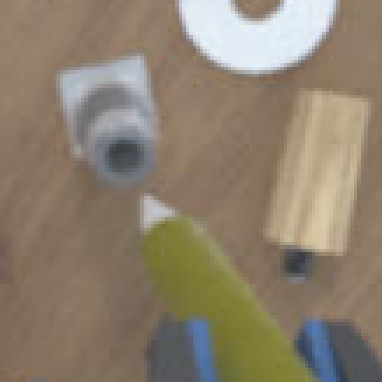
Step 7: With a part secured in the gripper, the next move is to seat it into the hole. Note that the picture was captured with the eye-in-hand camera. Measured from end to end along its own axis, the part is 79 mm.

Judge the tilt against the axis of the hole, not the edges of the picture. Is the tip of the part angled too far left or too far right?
Too far left
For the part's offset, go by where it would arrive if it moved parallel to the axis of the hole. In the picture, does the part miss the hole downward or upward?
It misses upward in the picture.
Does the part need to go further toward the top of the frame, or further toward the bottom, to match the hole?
Further toward the bottom
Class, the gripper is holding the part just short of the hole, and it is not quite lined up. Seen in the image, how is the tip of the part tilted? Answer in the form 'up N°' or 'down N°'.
up 3°
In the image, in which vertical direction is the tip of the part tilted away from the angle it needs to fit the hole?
Up
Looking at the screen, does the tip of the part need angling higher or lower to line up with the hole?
Lower
